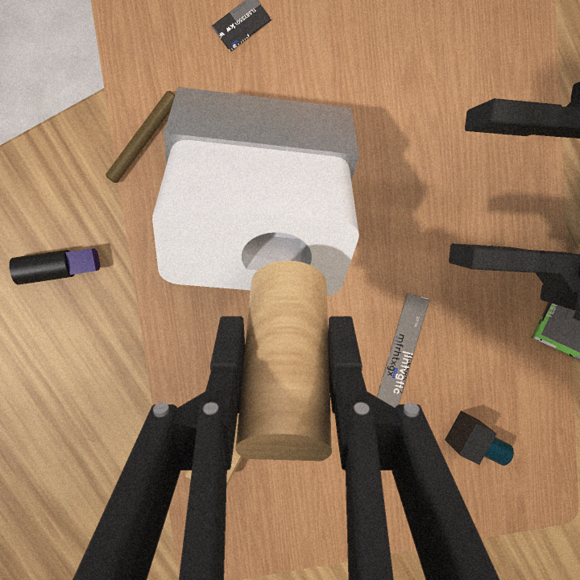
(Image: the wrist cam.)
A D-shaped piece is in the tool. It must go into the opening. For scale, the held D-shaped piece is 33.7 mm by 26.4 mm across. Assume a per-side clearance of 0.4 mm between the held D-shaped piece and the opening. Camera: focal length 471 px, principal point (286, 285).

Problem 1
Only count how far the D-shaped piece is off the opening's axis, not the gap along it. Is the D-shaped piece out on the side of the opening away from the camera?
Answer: No

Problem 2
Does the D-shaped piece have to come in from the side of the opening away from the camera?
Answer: No

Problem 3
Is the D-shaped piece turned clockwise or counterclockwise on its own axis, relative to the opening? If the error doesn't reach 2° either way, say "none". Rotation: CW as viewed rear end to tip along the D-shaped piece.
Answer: counterclockwise

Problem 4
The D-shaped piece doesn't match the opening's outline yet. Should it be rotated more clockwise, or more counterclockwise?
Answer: It should be rotated more clockwise.

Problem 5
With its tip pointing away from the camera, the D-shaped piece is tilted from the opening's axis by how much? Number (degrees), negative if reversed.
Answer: -3

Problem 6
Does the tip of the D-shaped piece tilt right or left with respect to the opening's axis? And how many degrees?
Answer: 2° right

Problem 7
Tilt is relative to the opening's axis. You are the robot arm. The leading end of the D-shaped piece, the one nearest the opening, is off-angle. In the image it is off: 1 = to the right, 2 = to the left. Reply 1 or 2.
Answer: 1
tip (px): (288, 285)
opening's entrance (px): (276, 258)
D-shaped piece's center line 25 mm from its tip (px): (287, 333)
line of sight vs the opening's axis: 46°
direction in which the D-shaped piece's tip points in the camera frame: [0.03, -0.79, 0.61]
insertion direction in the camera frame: [0.00, -0.76, 0.65]
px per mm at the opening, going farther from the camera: 1.4

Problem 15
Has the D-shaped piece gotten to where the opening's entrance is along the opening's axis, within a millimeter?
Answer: no
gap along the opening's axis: 23.1 mm
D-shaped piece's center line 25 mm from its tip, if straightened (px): (289, 331)
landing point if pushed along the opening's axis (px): (288, 248)
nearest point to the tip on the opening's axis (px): (276, 294)
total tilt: 3°
